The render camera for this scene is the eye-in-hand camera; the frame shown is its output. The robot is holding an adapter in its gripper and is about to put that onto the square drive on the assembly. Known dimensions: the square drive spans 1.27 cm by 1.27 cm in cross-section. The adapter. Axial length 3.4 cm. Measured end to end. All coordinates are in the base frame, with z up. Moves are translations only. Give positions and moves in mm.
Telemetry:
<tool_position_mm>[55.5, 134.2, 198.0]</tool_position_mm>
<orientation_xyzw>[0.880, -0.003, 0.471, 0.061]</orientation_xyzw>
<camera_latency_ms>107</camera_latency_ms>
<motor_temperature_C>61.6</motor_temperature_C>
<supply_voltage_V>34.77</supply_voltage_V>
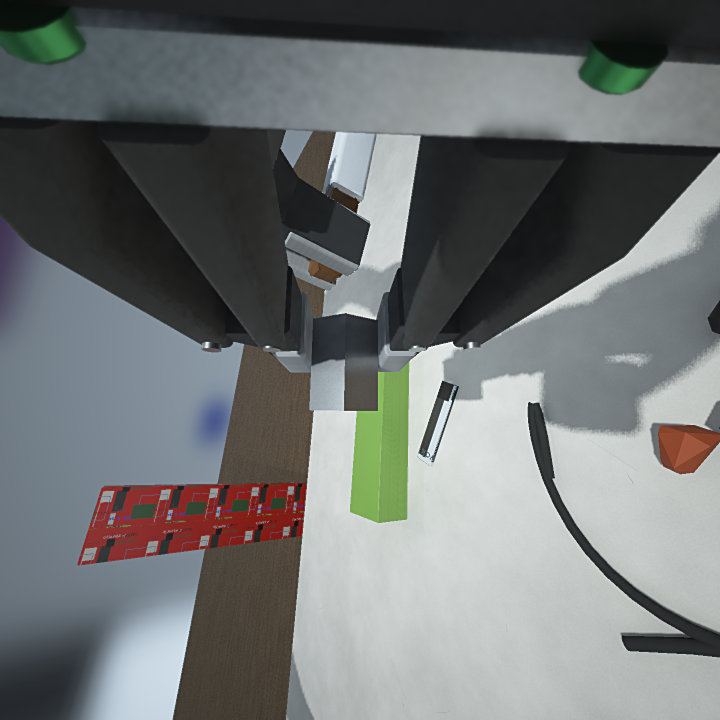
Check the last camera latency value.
107 ms
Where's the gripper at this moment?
[55.5, 134.2, 198.0]
